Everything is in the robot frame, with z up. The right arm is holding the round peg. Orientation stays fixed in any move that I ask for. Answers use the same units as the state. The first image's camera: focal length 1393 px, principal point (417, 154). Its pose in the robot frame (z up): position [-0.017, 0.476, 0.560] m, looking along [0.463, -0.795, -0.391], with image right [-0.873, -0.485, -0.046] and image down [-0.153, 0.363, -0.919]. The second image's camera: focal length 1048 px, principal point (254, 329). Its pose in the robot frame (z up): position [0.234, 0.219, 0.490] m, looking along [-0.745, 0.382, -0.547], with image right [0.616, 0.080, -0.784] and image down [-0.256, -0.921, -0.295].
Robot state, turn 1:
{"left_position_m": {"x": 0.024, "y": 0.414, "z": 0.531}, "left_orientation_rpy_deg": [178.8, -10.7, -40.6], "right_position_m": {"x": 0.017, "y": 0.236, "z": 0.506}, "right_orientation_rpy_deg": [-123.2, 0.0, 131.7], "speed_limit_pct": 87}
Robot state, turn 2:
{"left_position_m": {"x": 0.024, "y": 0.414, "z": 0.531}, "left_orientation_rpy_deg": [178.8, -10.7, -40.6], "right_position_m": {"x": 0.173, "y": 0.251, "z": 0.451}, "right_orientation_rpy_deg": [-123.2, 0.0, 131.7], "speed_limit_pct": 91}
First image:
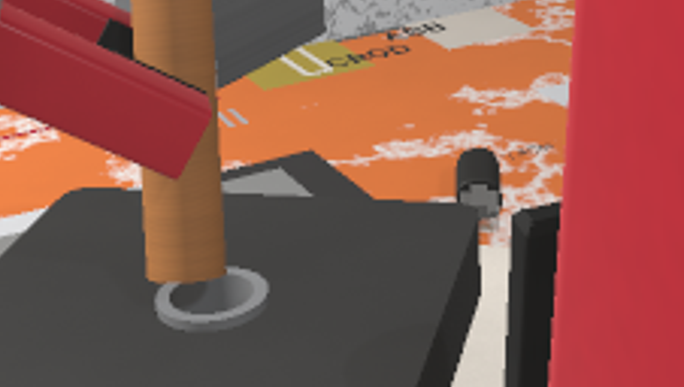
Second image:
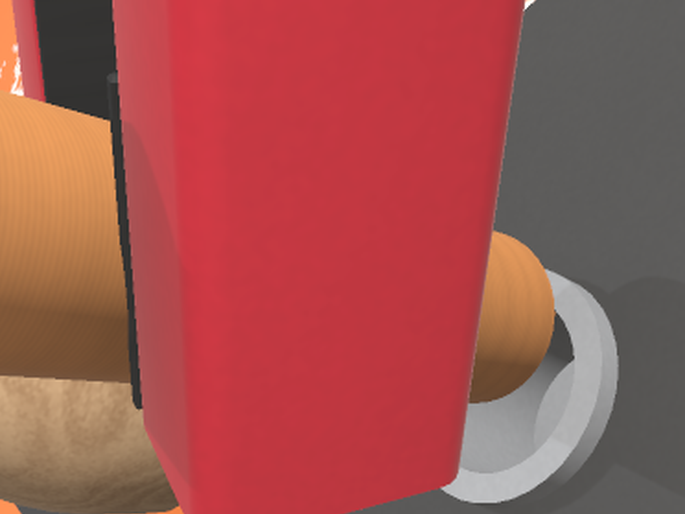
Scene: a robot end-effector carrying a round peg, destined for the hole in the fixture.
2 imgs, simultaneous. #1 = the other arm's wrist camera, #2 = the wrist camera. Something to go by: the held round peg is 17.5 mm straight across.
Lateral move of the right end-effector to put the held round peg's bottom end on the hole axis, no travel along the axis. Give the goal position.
{"x": 0.170, "y": 0.246, "z": 0.451}
